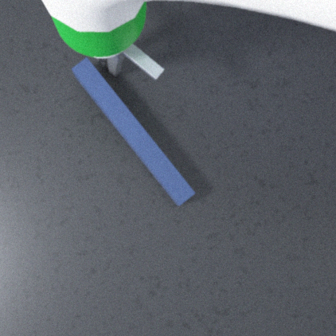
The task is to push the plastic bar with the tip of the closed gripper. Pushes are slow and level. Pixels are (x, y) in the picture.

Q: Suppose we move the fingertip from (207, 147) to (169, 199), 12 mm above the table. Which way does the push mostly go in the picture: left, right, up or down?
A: down

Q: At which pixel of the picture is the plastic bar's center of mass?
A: (132, 132)

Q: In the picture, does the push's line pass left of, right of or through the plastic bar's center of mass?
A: Right of it

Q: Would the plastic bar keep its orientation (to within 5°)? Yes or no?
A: No
